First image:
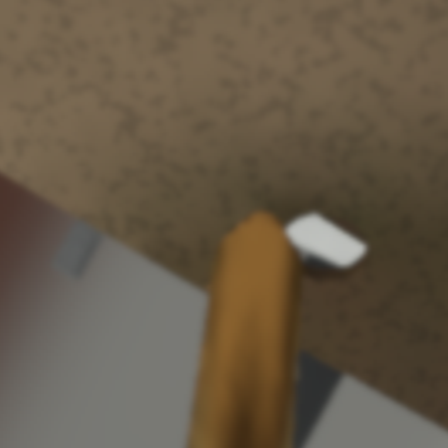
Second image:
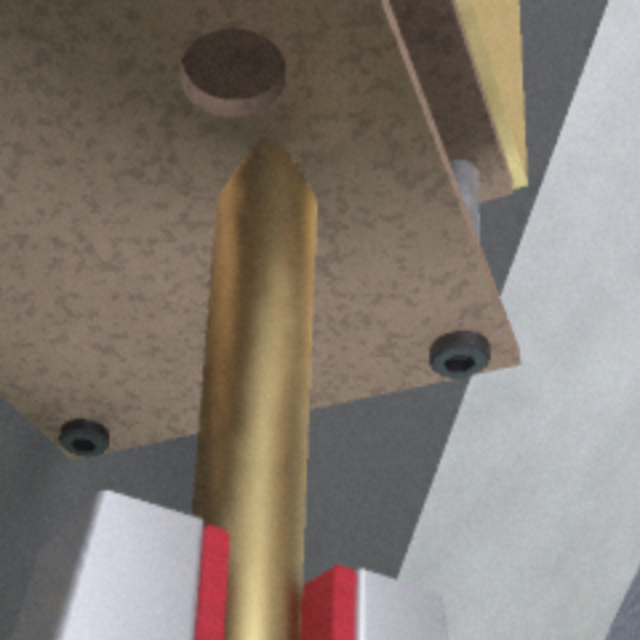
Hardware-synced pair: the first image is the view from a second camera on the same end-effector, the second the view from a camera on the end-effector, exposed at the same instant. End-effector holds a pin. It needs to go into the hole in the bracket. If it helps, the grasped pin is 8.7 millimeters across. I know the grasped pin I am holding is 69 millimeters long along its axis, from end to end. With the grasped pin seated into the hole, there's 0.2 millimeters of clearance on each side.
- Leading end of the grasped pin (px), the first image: (262, 228)
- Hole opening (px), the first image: (324, 248)
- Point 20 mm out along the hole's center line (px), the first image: (317, 390)
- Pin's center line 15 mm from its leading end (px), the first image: (251, 333)
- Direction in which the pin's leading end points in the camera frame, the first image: [0.06, -0.59, 0.81]
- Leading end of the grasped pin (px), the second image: (268, 161)
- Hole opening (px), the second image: (232, 75)
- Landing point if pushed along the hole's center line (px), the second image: (270, 139)
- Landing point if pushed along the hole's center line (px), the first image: (264, 212)
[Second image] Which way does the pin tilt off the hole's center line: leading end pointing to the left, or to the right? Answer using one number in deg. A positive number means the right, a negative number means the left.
0.0
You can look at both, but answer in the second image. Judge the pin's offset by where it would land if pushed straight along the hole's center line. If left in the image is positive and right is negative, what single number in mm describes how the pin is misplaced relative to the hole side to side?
-3.6 mm
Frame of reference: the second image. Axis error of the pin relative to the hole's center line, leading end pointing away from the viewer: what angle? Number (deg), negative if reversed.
0.0
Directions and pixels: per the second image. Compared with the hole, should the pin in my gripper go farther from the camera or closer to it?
It should go closer to the camera.
